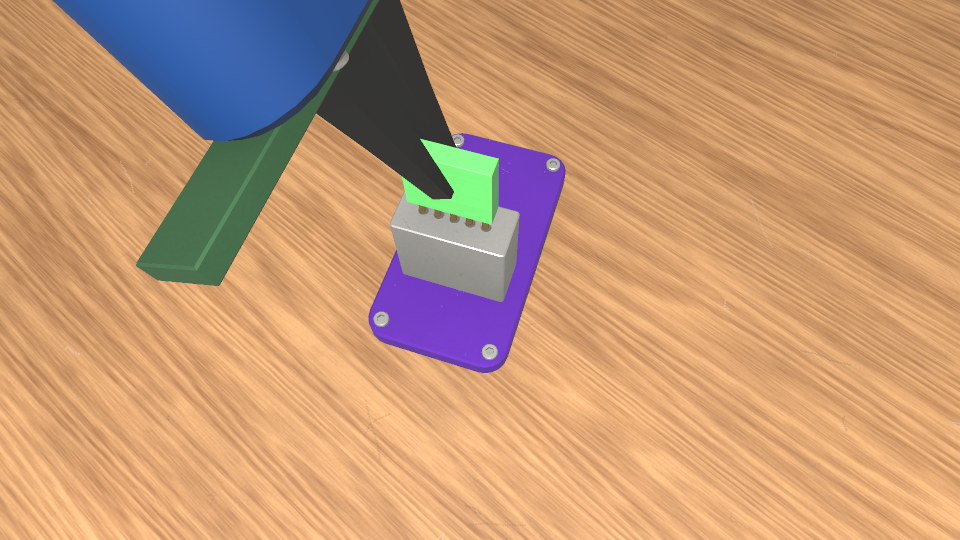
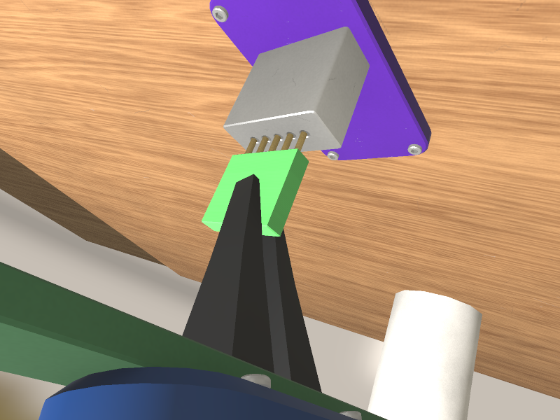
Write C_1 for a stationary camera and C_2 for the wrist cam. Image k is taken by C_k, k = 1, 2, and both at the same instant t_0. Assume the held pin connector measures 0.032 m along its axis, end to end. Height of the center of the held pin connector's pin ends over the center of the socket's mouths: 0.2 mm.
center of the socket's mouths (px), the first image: (454, 218)
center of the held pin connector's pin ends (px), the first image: (453, 219)
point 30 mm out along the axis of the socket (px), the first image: (448, 159)
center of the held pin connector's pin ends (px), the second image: (277, 136)
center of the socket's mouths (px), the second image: (278, 137)
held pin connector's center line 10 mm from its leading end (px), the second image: (266, 163)
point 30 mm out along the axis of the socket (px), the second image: (242, 222)
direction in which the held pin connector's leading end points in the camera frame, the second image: [0.34, -0.87, 0.37]
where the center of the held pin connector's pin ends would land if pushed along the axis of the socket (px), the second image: (278, 136)
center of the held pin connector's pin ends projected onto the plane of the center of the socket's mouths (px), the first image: (453, 219)
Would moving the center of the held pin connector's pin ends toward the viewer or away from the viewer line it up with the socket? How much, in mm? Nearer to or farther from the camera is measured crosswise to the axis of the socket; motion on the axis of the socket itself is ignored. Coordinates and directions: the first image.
away, 0.3 mm
